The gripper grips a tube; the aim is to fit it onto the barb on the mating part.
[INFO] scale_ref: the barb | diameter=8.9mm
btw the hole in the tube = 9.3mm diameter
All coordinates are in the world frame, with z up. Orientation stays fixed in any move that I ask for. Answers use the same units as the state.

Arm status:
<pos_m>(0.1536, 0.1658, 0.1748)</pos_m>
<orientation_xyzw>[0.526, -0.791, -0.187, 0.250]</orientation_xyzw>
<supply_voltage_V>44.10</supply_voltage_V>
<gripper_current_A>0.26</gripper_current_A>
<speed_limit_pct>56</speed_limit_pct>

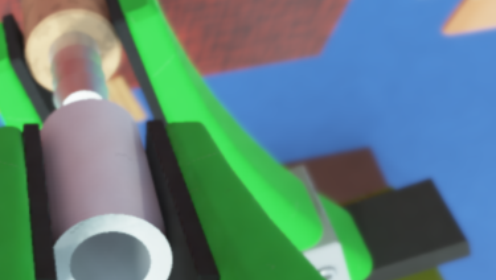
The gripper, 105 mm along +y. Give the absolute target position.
(0.1536, 0.2708, 0.1748)

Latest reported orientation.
[0.526, -0.791, -0.187, 0.250]
